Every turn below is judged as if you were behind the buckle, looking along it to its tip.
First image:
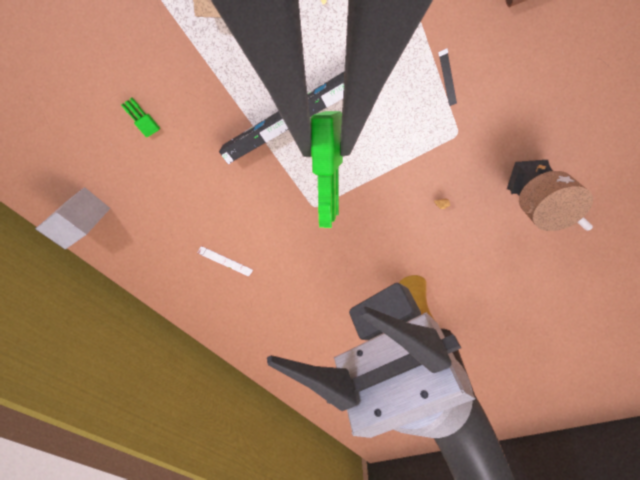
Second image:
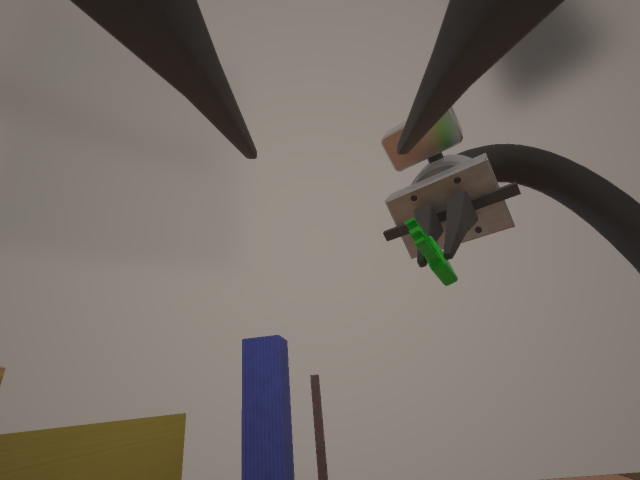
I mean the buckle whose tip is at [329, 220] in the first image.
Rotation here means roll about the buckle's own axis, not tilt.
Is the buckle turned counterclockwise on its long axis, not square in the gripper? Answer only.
no
